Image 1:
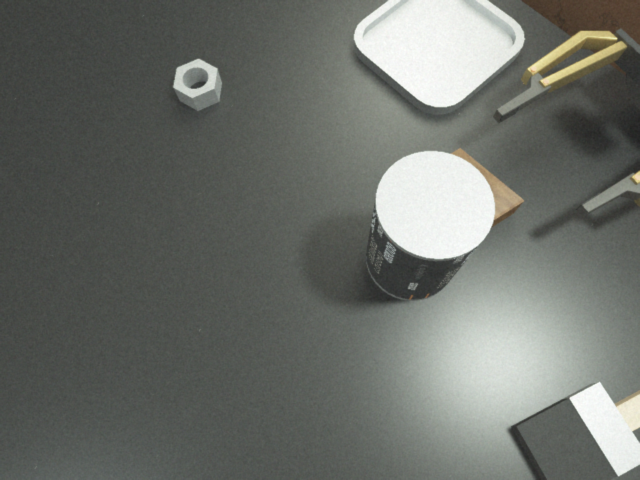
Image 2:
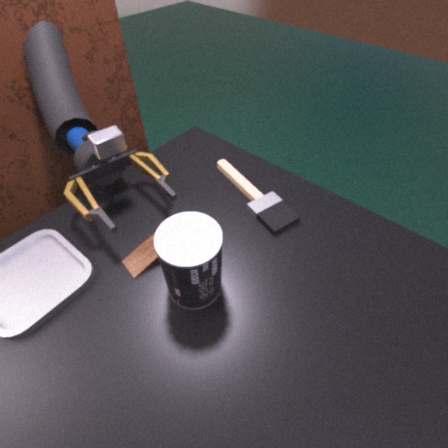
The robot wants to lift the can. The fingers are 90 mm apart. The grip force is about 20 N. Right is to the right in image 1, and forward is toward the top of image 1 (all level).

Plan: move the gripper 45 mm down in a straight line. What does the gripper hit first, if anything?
The table
